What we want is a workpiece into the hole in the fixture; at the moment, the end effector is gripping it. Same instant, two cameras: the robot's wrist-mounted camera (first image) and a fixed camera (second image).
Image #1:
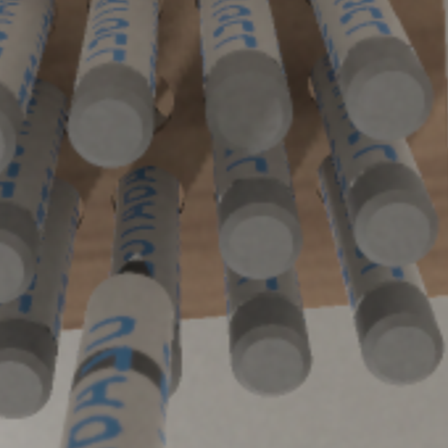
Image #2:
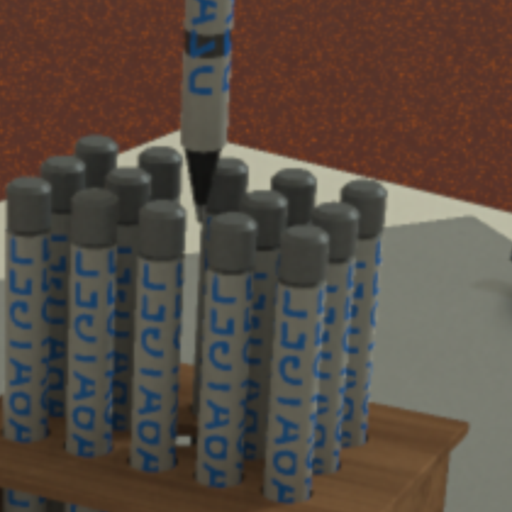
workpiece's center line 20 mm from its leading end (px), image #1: [127, 334]

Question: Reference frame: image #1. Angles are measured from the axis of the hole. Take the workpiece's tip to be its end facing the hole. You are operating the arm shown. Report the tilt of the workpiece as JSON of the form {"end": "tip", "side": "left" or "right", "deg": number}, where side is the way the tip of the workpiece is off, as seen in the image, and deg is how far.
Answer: {"end": "tip", "side": "right", "deg": 2}

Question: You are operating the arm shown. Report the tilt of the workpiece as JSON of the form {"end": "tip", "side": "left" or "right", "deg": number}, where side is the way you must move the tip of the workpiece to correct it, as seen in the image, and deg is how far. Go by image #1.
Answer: {"end": "tip", "side": "left", "deg": 2}
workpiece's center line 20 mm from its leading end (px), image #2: [204, 116]
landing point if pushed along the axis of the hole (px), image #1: [144, 130]

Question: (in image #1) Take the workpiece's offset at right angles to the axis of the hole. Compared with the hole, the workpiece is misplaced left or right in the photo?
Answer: Right

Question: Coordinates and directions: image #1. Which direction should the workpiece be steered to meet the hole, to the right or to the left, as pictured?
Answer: It should be steered to the left.
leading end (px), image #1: [137, 257]
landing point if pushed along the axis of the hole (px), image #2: [189, 426]
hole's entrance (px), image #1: [137, 103]
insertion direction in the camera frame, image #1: [0.03, -0.37, 0.93]

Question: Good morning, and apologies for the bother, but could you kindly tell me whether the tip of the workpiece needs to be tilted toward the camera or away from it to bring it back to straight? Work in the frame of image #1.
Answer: Toward

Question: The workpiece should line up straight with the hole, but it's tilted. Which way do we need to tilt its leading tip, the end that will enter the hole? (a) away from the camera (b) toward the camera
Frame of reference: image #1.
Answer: b
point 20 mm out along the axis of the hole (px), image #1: [133, 157]
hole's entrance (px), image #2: [183, 434]
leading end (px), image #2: [199, 222]
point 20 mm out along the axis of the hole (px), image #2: [188, 335]

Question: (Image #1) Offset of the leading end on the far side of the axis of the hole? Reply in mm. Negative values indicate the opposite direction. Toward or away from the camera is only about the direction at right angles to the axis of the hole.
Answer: 3.6

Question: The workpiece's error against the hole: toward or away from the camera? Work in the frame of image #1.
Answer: Away
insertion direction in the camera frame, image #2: [0.02, 0.86, 0.51]

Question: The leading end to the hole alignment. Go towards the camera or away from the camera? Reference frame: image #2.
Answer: towards
